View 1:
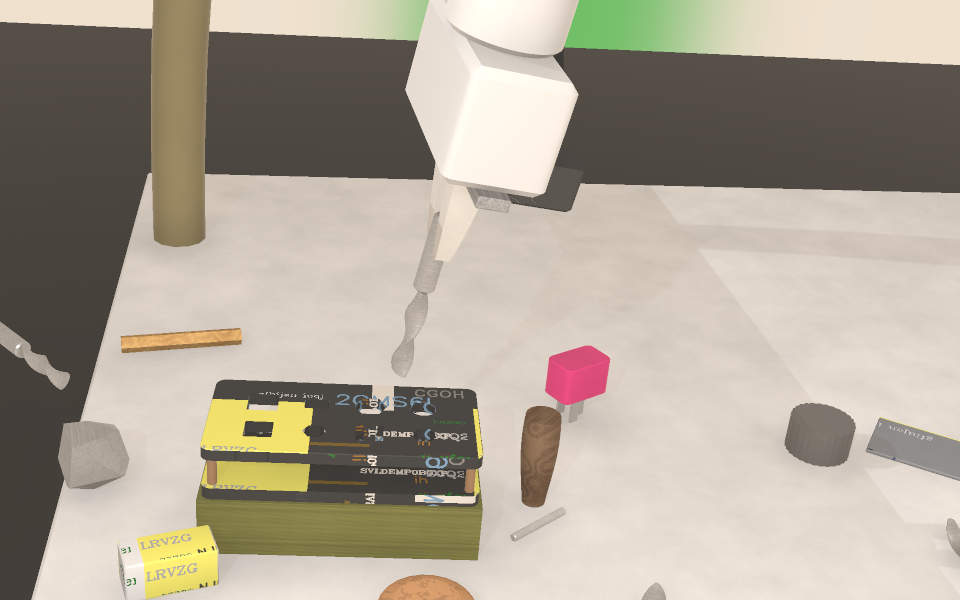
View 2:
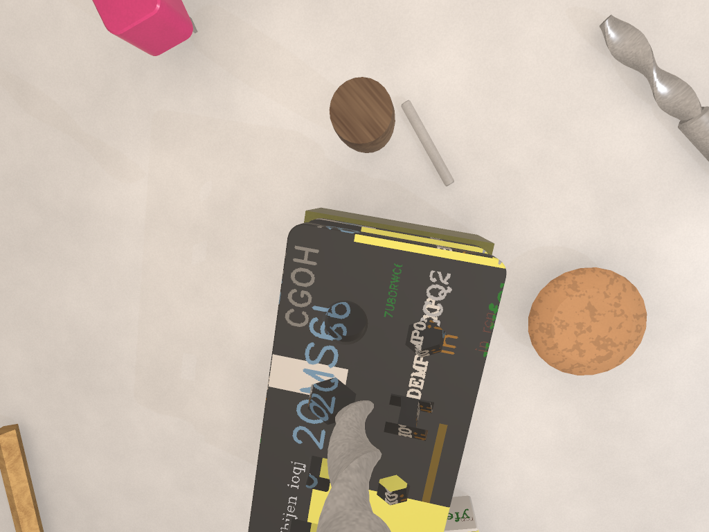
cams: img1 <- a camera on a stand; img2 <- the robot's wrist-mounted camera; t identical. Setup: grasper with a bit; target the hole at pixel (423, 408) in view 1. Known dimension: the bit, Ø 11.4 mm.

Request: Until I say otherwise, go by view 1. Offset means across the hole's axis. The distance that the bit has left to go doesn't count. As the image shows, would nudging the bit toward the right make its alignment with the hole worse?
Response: No

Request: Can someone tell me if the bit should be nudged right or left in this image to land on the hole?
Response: It should be nudged right.

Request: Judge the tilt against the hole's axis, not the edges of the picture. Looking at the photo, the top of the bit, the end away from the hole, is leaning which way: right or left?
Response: right

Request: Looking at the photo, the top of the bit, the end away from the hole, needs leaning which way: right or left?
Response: left

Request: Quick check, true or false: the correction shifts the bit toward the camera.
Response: False

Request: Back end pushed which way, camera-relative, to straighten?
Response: Away from the camera.
